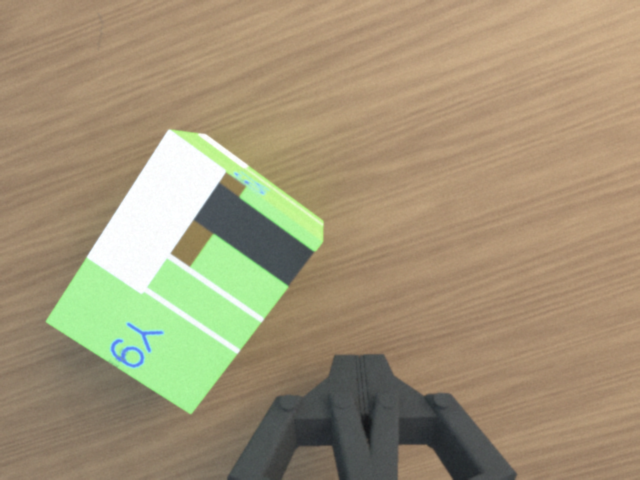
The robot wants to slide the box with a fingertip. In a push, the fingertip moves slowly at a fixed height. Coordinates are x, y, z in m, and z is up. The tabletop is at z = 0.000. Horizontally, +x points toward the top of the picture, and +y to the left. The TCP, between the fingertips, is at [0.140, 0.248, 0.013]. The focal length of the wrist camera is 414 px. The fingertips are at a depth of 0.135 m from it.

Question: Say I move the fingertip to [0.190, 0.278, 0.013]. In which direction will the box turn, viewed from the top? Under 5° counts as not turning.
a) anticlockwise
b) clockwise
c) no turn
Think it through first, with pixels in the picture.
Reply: The push goes from [358, 368] to [264, 218].
In the picture, it goes mostly up.
The center of mass is at [198, 266]. Projected to the push's height, it's at [201, 263].
The push's line passes right of the center of mass.
Pushing up, right of the center of mass, turns it counterclockwise.
Answer: a

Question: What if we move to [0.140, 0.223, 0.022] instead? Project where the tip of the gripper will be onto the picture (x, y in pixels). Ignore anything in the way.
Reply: [444, 383]
